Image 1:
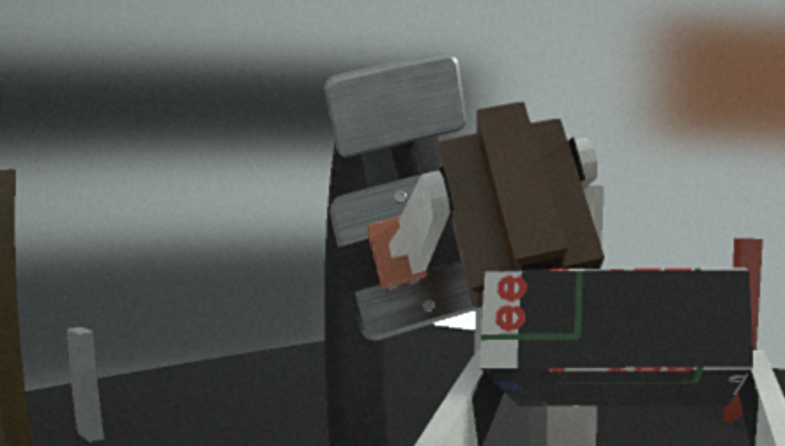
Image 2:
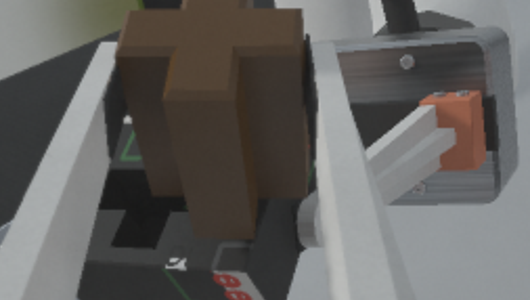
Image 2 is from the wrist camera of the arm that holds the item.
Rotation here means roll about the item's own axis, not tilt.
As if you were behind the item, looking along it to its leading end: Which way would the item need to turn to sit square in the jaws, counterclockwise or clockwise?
counterclockwise
